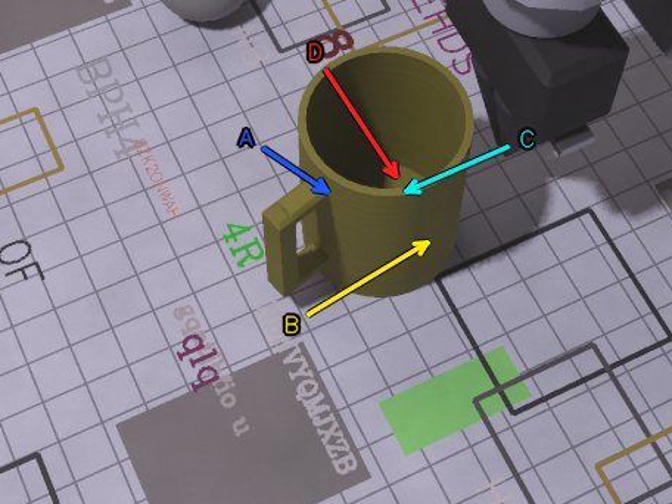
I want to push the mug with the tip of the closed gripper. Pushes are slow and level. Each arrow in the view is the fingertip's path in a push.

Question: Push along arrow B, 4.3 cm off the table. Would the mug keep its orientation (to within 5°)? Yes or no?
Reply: No
